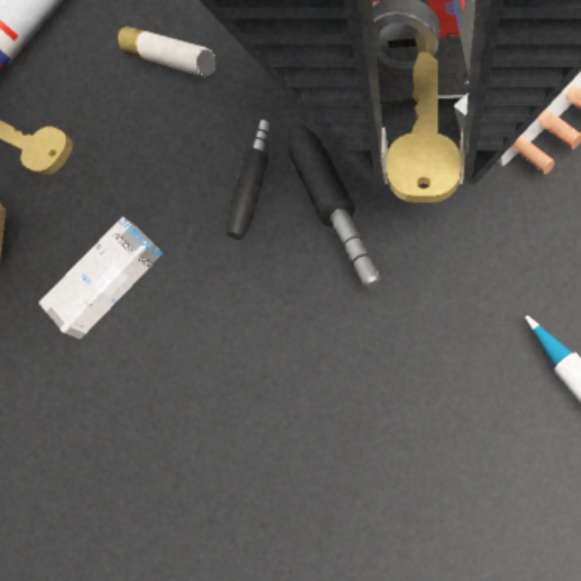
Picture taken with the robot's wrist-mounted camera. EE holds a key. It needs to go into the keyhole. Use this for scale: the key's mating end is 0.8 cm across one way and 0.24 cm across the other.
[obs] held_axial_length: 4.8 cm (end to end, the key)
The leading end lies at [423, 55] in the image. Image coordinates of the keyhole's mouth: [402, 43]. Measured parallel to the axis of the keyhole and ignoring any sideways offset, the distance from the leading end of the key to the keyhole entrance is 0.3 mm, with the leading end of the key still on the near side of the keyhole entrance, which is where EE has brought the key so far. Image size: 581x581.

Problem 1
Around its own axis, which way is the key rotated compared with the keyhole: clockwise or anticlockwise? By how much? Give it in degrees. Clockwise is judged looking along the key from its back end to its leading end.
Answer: clockwise, 13°
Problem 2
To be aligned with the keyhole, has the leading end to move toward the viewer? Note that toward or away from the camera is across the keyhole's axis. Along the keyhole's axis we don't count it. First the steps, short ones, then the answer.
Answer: Leading end at [423, 55], keyhole at [402, 43]
Gap along the axis ≈ 0.3 mm
Pushed straight in, it lands at [423, 54]
Its miss has a component of 6.5 px away from the viewer
Scale that way ≈ 2.61 px/mm
Offset = 6.5 / 2.61 = 2.5 mm
Answer: yes
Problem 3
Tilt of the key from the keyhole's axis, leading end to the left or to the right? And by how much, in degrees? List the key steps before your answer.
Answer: Leading end at [423, 55]
30 mm back along its center line: [423, 141]
If it were straight, that would be at [410, 142]
The difference has a component of 13.1 px to the right
At about 3.55 px/mm, that's 13.1 / 3.55 = 3.7 mm
Its back end leans asin(3.7 / 30) = 7° that way, so its leading end points to the left
Answer: left, 7°
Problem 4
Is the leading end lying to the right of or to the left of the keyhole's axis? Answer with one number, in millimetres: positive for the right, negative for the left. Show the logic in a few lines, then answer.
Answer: Leading end at [423, 55], keyhole at [402, 43]
Gap along the axis ≈ 0.3 mm
Pushed straight in, it lands at [423, 54]
Its miss has a component of 23.3 px to the right
Scale that way ≈ 3.43 px/mm
Offset = 23.3 / 3.43 = 6.8 mm
Answer: +6.8
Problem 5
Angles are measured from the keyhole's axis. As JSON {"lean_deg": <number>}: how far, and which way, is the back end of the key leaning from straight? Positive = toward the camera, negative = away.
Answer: {"lean_deg": 2}
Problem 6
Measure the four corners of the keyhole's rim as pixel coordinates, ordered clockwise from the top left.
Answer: [386, 40], [415, 38], [417, 46], [389, 48]
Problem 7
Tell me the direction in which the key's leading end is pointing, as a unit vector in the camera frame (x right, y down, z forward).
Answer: [0.00, -0.96, 0.28]
